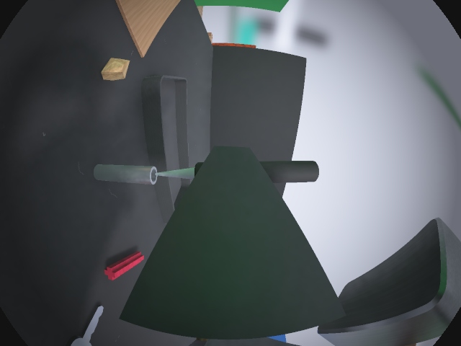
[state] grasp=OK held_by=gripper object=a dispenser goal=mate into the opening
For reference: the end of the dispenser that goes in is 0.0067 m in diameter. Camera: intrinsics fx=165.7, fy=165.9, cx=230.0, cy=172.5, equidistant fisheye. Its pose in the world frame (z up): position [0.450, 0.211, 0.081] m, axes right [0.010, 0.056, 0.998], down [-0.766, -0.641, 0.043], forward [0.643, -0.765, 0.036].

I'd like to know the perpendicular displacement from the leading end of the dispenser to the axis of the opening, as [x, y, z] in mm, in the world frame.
[-2.0, 1.2, 0.0]
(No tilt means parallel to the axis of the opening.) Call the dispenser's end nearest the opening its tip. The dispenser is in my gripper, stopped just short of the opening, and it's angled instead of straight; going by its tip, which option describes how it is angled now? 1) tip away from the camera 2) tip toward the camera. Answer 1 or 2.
1
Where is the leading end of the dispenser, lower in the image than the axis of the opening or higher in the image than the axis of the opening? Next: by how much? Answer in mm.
higher, 0.8 mm
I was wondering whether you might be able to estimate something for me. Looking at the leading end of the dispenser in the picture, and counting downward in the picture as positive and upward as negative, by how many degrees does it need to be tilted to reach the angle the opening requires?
-3°
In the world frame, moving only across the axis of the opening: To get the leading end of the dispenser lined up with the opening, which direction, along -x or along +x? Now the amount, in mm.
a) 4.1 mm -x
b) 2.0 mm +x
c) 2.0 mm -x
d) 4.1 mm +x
c
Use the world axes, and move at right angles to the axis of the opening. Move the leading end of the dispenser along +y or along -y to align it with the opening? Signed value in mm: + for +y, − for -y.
1.2
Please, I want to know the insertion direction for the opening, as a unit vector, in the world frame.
[0.00, 0.00, -1.00]
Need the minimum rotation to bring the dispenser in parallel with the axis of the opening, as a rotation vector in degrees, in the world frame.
[5, -1, 0]
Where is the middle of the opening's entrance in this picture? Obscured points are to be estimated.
(153, 175)
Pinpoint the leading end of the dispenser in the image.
(155, 174)
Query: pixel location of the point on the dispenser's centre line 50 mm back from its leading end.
(244, 172)
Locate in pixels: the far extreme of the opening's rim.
(156, 175)
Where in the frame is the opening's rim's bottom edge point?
(153, 182)
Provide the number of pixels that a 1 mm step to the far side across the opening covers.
0.7
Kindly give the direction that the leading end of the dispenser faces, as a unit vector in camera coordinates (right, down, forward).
[-1.00, 0.02, 0.02]
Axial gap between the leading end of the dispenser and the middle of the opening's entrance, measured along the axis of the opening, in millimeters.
0.2 mm
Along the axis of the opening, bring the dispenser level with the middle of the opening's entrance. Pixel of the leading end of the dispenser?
(155, 174)
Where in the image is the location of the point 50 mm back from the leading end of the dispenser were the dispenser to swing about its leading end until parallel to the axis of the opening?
(244, 178)
